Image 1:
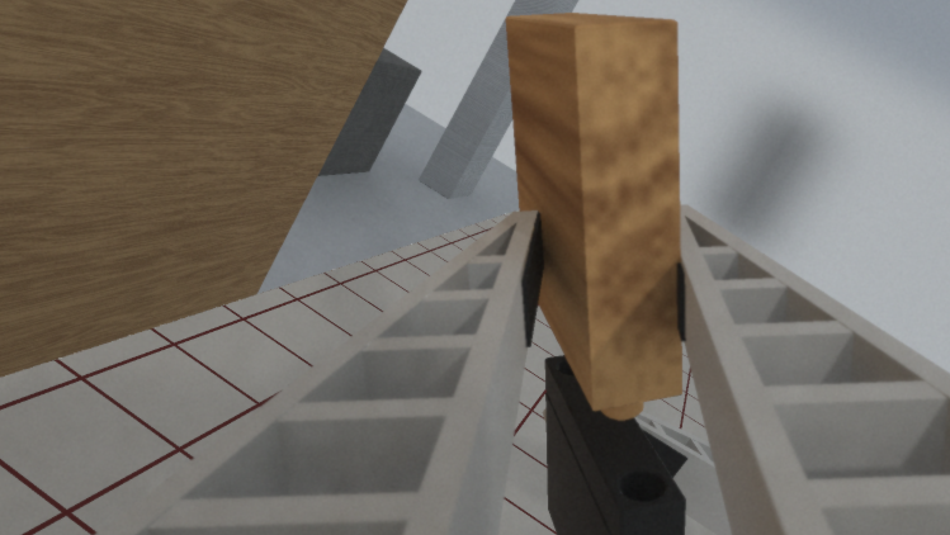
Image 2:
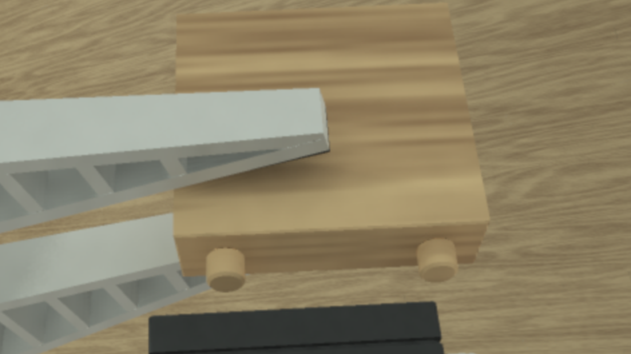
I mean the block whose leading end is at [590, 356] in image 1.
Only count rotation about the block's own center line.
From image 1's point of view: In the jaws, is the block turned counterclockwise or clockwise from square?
counterclockwise
